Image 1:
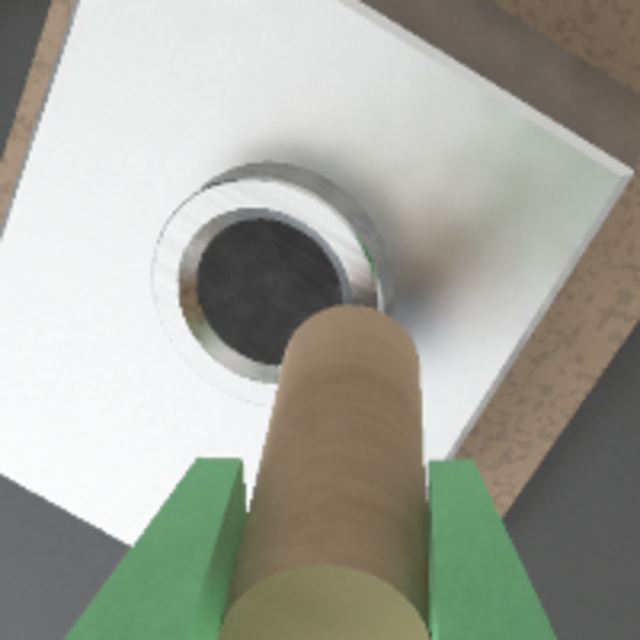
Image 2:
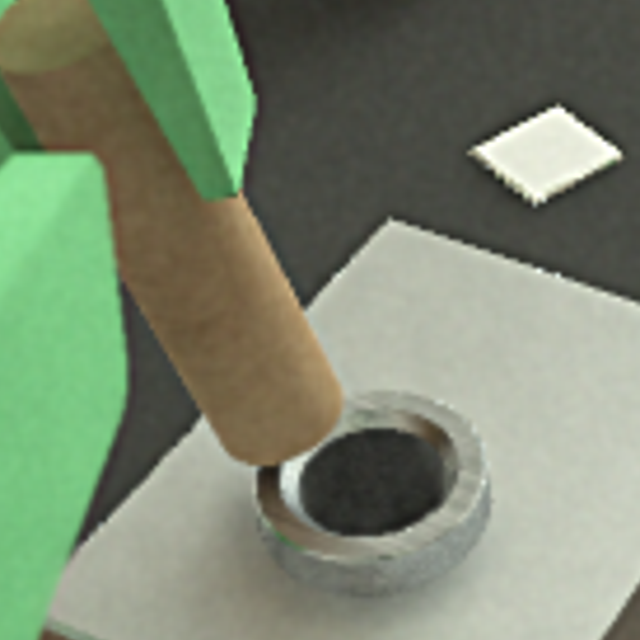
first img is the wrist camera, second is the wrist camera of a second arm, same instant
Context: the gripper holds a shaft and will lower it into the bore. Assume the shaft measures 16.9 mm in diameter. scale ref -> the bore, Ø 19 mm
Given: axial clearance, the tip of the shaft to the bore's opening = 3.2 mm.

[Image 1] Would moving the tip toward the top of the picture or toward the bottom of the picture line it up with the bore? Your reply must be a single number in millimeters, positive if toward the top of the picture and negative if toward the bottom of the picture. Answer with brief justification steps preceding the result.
Tip at (351, 372), bore at (264, 299)
Gap along the axis ≈ 3.2 mm
Pushed straight in, it lands at (358, 361)
Its miss has a component of 55.4 px toward the bottom of the picture
Scale that way ≈ 7.66 px/mm
Offset = 55.4 / 7.66 = 7.2 mm
Answer: +7.2

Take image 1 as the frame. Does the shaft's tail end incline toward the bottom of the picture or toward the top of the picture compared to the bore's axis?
up

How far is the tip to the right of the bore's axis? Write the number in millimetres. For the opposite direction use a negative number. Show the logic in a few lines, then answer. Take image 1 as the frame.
Tip at (351, 372), bore at (264, 299)
Gap along the axis ≈ 3.2 mm
Pushed straight in, it lands at (358, 361)
Its miss has a component of 91.5 px right
Scale that way ≈ 7.82 px/mm
Offset = 91.5 / 7.82 = 11.7 mm
Answer: +11.7

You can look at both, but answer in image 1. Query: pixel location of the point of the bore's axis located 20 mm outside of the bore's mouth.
(209, 362)

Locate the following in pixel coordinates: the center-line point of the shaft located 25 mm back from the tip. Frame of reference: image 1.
(344, 454)

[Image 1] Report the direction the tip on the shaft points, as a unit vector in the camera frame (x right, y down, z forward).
[-0.01, -0.49, 0.87]

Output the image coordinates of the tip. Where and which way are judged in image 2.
(281, 414)

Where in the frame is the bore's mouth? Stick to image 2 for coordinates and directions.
(370, 471)

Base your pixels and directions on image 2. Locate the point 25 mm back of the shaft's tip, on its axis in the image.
(206, 279)

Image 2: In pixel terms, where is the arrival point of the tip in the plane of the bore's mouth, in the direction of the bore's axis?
(285, 432)
